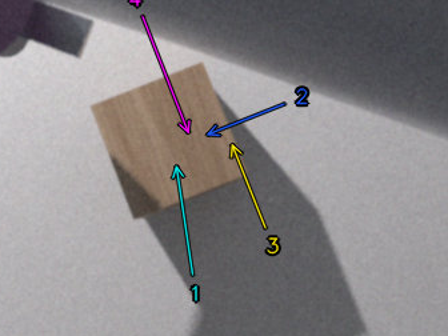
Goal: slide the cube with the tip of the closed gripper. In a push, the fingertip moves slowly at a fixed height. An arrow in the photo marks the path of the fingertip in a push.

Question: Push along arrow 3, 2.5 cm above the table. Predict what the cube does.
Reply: It slides, and turns counterclockwise by about 40° (seen from above).

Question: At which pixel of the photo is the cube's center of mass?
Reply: (171, 144)

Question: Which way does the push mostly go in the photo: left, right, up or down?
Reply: up

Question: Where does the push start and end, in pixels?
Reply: From (265, 228) to (232, 145)
